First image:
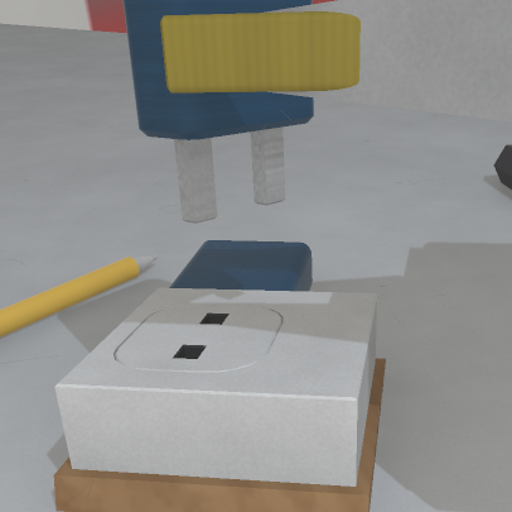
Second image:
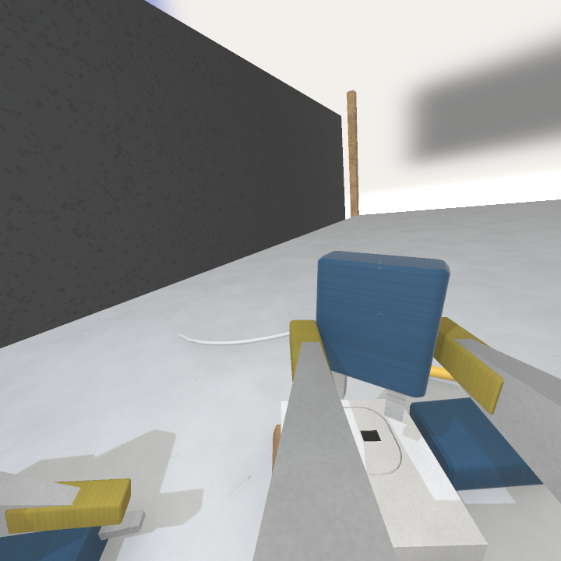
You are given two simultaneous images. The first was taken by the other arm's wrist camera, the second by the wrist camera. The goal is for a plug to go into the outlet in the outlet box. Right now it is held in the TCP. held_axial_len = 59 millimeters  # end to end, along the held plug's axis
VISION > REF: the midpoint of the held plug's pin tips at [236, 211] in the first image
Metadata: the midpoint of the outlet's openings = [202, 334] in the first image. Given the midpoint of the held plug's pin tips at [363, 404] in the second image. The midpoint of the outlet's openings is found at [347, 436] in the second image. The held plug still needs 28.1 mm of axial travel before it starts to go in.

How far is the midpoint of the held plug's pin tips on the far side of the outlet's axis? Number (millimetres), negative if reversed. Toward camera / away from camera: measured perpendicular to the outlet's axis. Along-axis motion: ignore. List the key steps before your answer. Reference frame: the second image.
The second image: tip at [363, 404], outlet at [347, 436]
The first image: tip at [236, 211], outlet at [202, 334]
Let g be the gap along the axis, d the offset away from the second image's camera, and s the offset to the right in the second image
s ≈ 5.5 mm
In the second image it looks 12.3 mm out along the axis: 0.66 g + 0.75 d - 0.02 s = 12.3
In the first image it looks 26.1 mm out along the axis: 0.94 g + 0.21 d + 0.28 s = 26.1
Solving: g = 27.9 mm, d = -8.0 mm
=> -8.0
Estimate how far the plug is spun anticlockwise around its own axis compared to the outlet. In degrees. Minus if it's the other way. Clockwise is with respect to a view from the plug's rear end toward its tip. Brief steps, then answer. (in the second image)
Across its tip, its midline runs from [329, 391] to [402, 418]
Matched to the outlet, that would run from [328, 405] to [399, 403]
So it's rolled about 31° clockwise
=> -31
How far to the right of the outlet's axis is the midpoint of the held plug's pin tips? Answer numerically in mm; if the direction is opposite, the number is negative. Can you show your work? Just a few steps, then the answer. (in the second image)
Tip at [363, 404], outlet at [347, 436]
Gap along the axis ≈ 28.1 mm
Pushed straight in, it lands at [358, 456]
Its miss has a component of 13.0 px to the right
Scale that way ≈ 2.37 px/mm
Offset = 13.0 / 2.37 = 5.5 mm
=> 5.5
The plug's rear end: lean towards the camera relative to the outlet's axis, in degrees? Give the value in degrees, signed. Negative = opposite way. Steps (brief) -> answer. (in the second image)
If it were straight, the plug would be seen about 48° from end-on
It's seen about 48° from end-on
Its rear end leans 48 - 48 = 0°
=> 0
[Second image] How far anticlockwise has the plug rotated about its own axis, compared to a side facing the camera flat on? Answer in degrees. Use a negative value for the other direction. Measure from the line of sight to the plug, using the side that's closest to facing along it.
-9
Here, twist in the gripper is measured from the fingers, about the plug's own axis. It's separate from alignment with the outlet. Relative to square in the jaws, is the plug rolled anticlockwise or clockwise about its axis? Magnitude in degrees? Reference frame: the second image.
31° clockwise
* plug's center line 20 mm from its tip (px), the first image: [230, 110]
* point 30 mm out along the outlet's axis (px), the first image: [190, 203]
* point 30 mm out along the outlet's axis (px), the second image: [351, 383]
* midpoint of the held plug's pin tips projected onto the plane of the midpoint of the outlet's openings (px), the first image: [244, 332]
